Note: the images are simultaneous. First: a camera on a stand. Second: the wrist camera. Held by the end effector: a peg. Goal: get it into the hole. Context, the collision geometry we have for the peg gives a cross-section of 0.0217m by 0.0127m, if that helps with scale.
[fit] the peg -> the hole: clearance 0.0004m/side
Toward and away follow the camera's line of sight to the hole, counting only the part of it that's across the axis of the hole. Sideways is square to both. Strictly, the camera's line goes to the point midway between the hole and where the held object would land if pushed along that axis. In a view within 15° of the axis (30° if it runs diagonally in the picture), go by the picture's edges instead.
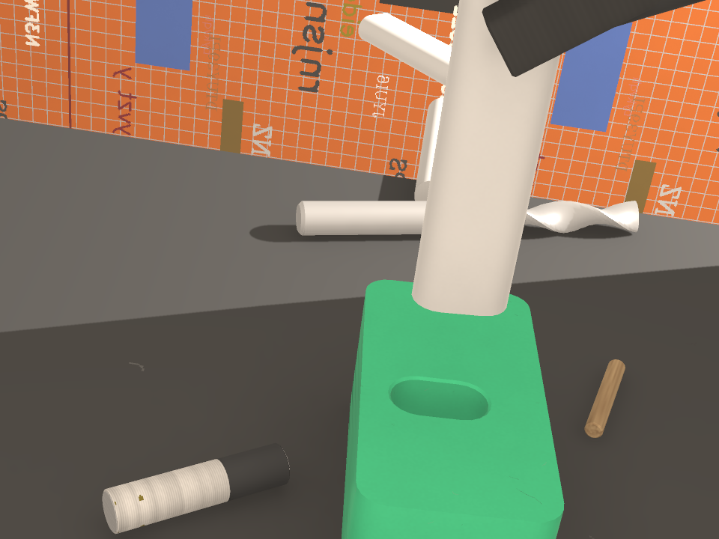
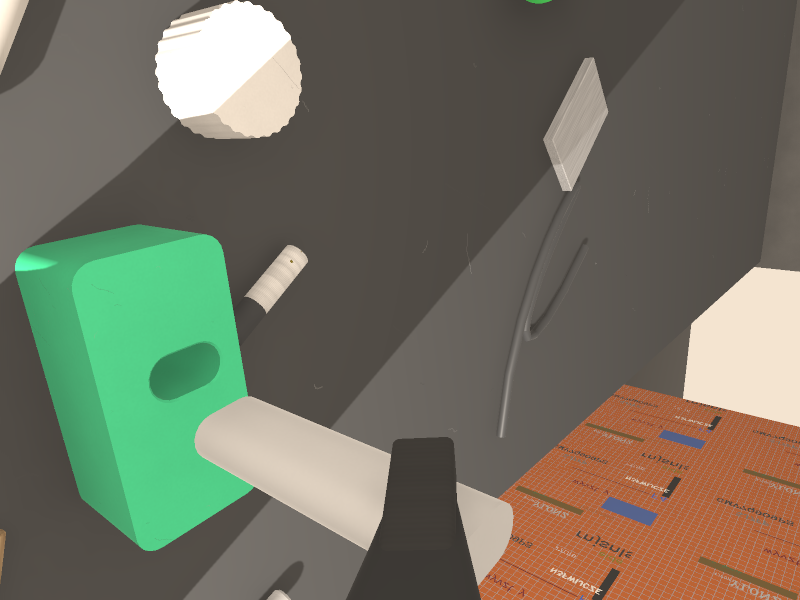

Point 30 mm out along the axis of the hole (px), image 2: (251, 398)
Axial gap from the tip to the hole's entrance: 2.02 cm
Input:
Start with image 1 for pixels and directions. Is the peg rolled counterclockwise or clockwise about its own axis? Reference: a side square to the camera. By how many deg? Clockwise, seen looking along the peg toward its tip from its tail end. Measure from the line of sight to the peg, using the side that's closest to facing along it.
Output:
Counterclockwise, 11 degrees
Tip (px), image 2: (230, 426)
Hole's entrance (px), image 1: (439, 397)
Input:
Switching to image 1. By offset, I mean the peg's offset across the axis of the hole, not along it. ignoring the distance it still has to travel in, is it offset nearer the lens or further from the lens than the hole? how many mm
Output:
further from the lens, 10.9 mm
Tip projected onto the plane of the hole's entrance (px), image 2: (189, 407)
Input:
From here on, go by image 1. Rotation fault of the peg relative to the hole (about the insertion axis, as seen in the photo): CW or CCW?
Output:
CCW
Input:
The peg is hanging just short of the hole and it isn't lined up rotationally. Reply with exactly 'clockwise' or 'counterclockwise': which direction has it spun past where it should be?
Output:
counterclockwise
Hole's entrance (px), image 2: (187, 371)
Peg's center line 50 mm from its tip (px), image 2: (365, 492)
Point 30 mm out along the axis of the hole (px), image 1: (460, 285)
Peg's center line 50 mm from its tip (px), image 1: (497, 93)
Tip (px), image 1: (459, 298)
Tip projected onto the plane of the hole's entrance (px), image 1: (445, 370)
